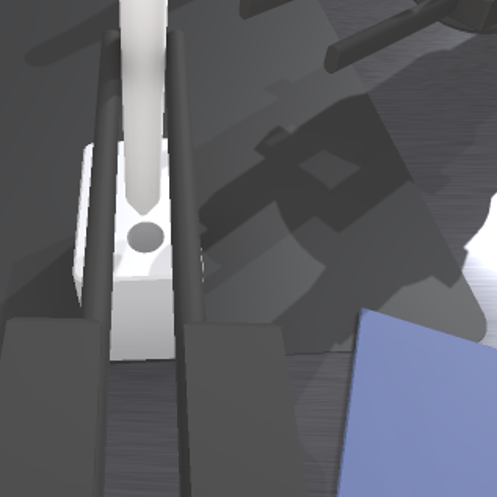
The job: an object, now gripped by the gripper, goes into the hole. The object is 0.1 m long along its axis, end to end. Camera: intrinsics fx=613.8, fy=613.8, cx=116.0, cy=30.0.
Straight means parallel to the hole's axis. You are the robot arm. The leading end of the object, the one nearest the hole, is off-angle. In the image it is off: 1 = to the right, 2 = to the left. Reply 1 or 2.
2
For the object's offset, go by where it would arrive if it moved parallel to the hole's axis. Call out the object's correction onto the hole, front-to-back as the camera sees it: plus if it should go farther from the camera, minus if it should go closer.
-2.0 mm
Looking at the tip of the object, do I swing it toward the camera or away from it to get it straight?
Toward
